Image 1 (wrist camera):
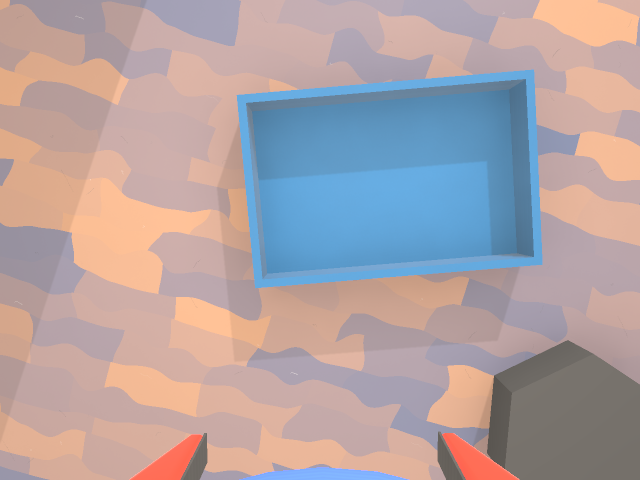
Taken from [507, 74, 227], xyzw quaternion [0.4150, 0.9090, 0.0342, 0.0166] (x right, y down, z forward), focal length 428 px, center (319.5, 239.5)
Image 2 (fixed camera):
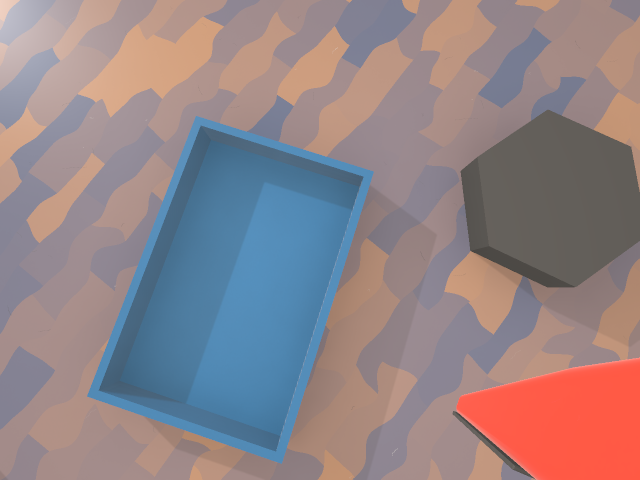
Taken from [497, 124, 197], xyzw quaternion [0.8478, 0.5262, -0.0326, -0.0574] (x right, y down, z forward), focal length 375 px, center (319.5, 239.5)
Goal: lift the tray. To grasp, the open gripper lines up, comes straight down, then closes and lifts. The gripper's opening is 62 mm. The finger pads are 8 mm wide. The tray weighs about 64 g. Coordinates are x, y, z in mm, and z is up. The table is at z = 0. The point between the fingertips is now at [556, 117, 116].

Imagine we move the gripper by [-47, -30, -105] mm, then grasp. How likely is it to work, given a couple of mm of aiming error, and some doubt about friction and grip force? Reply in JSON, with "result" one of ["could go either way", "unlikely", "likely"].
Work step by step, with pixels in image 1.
Open fingertips: [275, 225] and [398, 224]
Their height above the table: 11 mm
Way in: a finger hits the tray at [257, 232].
Answer: {"result": "unlikely"}
